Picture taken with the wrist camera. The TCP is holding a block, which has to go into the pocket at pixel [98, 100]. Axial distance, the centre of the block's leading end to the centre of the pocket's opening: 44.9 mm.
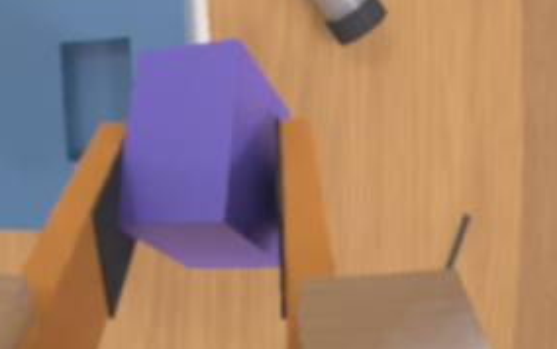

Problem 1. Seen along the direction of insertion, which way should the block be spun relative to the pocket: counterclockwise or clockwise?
It should be spun counterclockwise.

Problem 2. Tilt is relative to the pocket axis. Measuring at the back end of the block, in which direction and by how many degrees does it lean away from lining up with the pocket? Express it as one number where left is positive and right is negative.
+17.9°

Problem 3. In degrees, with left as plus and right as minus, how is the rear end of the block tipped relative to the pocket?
+17.9°

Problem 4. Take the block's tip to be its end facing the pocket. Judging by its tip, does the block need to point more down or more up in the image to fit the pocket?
up

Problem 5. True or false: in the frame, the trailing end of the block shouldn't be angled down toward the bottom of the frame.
False

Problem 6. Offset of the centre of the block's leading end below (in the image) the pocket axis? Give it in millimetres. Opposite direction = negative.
16.1

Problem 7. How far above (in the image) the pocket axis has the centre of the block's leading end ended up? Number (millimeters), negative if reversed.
-16.1
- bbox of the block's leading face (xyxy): [189, 113, 290, 269]
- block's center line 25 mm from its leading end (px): (186, 138)
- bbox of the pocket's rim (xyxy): [59, 37, 138, 162]
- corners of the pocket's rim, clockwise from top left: (59, 42), (130, 37), (138, 158), (67, 162)
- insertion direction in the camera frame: [0.01, 0.12, 0.99]
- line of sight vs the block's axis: 28.3°
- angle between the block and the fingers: 51.1°
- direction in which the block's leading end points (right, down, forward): [0.32, 0.54, 0.78]
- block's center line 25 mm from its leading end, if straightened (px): (233, 212)
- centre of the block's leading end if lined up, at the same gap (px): (41, 101)
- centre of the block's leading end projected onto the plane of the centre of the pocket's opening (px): (249, 165)
